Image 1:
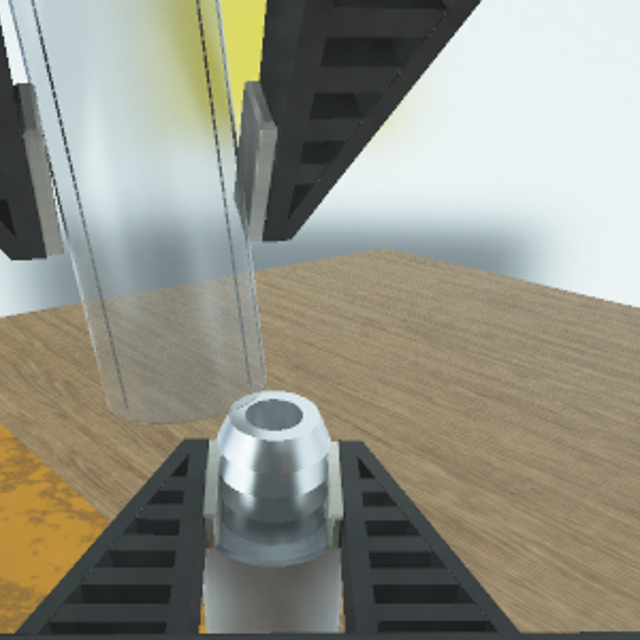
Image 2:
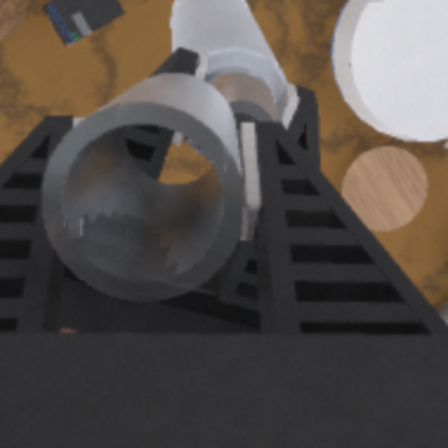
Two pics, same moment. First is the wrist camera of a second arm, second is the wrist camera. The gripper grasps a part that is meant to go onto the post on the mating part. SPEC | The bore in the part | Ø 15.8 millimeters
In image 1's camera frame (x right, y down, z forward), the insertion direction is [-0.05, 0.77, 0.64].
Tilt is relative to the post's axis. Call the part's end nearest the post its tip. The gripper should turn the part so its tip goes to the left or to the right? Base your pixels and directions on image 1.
So the tip goes to the left.
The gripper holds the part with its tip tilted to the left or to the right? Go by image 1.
The tip is tilted to the right.
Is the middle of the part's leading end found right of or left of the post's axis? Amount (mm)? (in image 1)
11 mm left
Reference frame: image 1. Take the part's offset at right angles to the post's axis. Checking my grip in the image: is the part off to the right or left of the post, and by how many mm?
Left, 11 mm
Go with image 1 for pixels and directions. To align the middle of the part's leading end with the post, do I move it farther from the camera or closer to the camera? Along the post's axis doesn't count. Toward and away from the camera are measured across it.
Farther
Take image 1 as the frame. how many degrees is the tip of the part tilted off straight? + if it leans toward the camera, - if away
+9°
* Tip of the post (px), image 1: [274, 414]
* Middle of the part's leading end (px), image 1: [188, 391]
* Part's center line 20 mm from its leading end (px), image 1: [157, 223]
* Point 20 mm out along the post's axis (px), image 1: [275, 266]
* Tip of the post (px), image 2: [240, 135]
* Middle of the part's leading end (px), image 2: [174, 135]
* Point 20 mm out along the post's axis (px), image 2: [251, 178]
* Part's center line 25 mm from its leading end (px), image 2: [163, 160]
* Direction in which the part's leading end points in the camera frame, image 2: [0.00, -0.22, 0.98]
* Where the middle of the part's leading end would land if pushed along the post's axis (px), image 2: [174, 127]
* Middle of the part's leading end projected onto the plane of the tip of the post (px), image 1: [190, 421]
